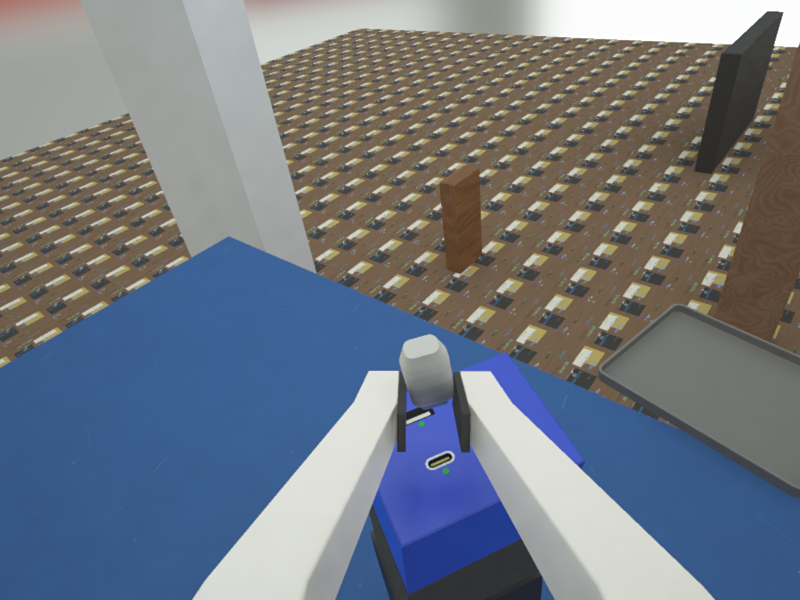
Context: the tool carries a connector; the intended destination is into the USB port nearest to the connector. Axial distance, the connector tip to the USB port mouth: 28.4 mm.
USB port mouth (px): (440, 460)
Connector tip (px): (435, 403)

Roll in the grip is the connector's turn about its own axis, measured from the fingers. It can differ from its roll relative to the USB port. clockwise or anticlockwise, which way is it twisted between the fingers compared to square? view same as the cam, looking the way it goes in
anticlockwise

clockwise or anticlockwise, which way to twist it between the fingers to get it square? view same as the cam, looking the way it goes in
clockwise

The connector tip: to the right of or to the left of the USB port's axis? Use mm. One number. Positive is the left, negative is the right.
1.5

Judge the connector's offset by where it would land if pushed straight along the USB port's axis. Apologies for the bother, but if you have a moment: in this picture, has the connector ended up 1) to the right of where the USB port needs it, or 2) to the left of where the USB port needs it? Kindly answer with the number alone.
2
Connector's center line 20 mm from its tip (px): (426, 368)

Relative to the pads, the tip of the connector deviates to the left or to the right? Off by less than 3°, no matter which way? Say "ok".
Right

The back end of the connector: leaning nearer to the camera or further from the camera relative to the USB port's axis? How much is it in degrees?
4° nearer

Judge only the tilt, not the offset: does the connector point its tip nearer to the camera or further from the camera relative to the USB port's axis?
Further
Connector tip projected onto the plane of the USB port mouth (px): (435, 449)

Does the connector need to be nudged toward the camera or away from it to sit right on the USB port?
Toward it

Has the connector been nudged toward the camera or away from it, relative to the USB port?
Away from it

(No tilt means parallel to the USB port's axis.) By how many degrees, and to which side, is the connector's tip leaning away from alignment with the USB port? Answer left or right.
7 degrees, right

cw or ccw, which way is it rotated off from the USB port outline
cw
